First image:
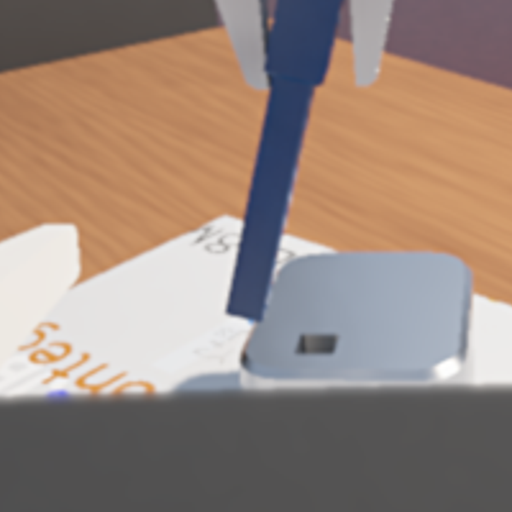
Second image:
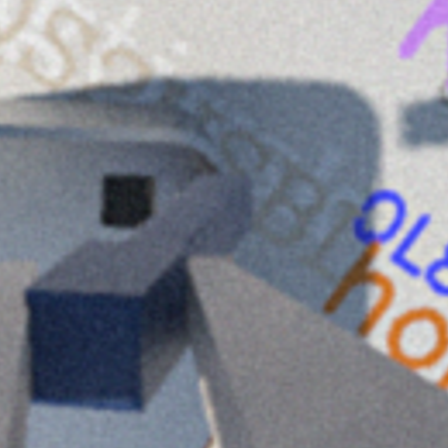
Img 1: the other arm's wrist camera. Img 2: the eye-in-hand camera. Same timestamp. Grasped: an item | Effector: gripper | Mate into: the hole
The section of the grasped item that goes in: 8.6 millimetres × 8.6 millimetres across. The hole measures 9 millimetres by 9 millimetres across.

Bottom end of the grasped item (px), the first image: [245, 310]
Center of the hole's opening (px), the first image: [317, 344]
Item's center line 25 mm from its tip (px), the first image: [267, 209]
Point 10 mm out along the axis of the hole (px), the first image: [313, 304]
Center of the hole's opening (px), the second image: [128, 201]
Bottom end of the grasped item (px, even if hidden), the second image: [225, 201]
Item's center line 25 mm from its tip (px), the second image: [193, 235]
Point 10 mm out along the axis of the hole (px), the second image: [131, 214]
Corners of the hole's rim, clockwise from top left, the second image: [102, 173], [157, 175], [155, 229], [100, 227]
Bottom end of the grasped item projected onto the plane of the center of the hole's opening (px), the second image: [219, 189]
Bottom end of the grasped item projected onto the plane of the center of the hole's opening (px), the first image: [250, 349]

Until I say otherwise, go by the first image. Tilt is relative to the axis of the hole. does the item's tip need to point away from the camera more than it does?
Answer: no

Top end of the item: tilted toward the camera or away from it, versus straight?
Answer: Toward

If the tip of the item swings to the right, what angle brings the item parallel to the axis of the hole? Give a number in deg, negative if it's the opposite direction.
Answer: 16

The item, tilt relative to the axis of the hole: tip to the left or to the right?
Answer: Left

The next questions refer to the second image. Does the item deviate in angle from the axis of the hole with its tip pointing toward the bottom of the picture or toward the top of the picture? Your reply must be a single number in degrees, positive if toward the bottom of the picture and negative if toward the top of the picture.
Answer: 0

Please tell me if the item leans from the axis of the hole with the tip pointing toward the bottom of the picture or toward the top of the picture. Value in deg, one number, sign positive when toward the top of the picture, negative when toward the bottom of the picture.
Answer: 0
